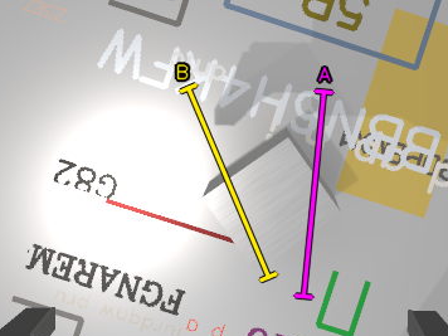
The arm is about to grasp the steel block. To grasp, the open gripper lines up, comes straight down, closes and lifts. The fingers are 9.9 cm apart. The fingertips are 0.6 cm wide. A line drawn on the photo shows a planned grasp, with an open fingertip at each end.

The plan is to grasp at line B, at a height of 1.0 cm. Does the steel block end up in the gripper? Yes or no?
Yes
